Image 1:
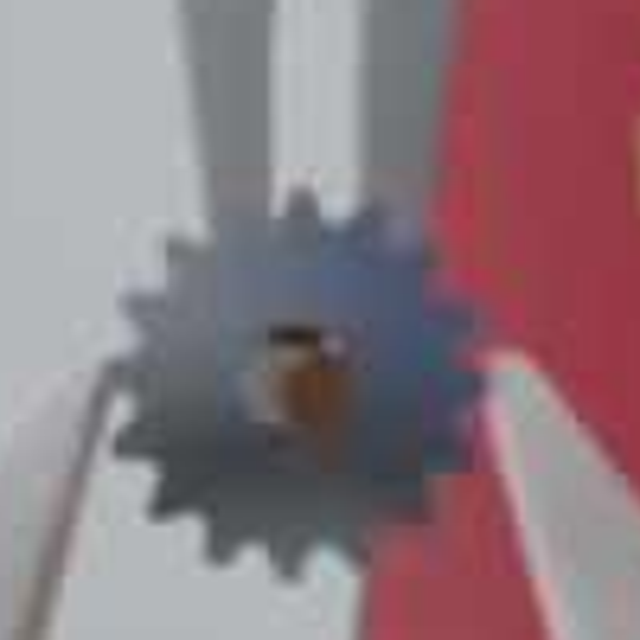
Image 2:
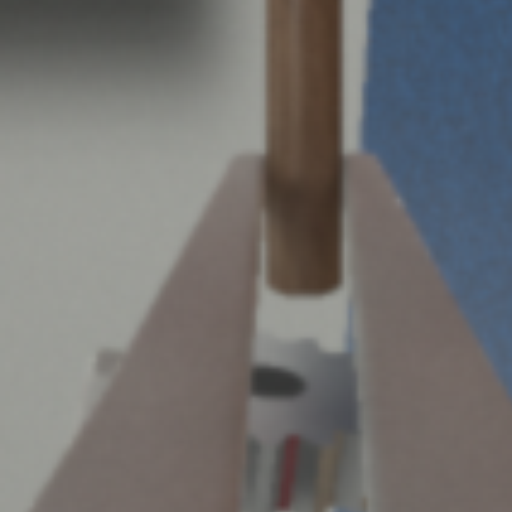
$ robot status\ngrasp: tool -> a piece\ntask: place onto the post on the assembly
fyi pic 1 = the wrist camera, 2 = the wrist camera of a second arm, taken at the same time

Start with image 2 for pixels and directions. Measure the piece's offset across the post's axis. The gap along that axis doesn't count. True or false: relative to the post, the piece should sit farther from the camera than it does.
True
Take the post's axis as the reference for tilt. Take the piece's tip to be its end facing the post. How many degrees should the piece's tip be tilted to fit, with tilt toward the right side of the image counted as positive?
-7°
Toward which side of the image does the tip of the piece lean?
Right
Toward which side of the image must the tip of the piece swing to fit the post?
Left
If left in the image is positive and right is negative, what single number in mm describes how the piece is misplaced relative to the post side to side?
+4.2 mm
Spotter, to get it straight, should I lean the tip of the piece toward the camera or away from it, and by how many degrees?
Toward the camera, 4°
